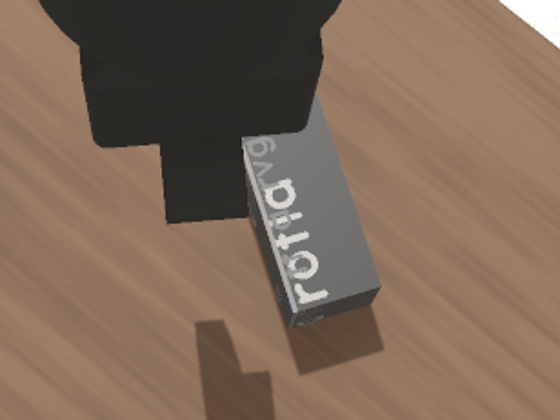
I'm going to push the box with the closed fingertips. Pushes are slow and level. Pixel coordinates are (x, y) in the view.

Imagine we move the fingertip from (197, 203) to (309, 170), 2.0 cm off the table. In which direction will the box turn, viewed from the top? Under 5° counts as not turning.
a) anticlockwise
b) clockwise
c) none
b
